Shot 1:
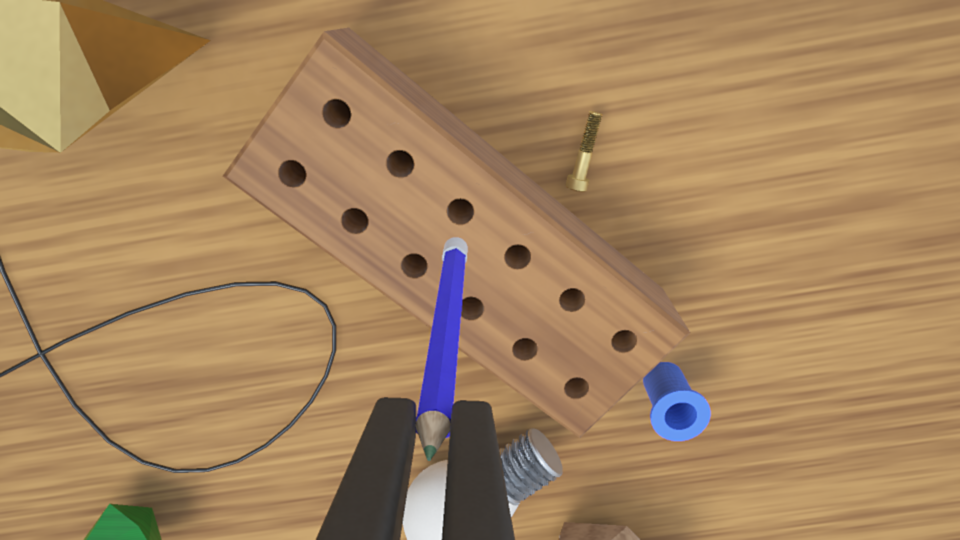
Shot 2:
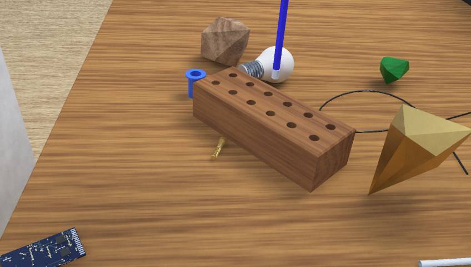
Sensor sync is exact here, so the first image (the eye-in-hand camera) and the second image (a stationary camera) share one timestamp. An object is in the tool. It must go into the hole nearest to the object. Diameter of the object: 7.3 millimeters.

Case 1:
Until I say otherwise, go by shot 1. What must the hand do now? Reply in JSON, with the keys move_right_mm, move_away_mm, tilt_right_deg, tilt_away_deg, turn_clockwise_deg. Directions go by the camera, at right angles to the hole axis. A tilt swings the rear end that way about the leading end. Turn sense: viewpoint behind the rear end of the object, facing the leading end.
{"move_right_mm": 0.1, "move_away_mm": 0.5, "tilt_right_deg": 0, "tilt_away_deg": 0, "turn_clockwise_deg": 0}
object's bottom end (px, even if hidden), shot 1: (455, 247)
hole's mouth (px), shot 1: (460, 211)
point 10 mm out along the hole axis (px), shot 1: (459, 219)
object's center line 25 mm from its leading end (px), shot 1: (452, 277)
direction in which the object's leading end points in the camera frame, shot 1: [0.01, -0.36, 0.93]
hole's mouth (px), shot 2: (270, 113)
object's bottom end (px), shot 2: (274, 78)
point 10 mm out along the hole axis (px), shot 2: (271, 105)
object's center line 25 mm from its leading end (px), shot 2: (277, 54)
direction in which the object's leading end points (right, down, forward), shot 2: [-0.05, 0.80, 0.59]
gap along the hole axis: 41 mm
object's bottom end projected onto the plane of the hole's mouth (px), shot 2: (270, 113)
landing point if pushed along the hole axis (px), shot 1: (460, 210)
